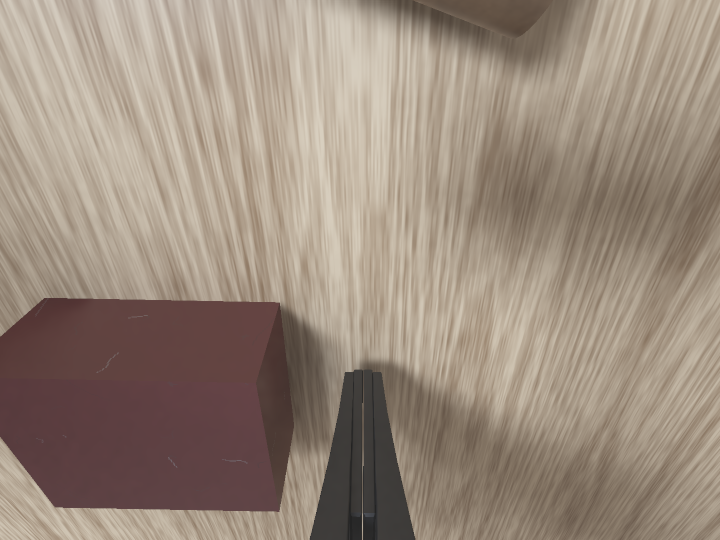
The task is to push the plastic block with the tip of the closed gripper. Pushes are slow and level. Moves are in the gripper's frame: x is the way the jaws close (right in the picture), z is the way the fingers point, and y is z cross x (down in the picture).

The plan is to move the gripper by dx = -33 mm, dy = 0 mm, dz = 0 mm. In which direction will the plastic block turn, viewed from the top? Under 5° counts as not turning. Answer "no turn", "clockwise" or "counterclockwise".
no turn

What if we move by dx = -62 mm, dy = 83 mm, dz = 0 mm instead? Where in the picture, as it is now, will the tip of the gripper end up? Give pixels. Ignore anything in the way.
(207, 530)

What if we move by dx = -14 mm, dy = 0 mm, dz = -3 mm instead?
(313, 397)

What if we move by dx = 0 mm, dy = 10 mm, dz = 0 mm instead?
(363, 412)

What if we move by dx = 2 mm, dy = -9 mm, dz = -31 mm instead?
(374, 479)

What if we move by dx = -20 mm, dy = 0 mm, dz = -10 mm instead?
(287, 418)
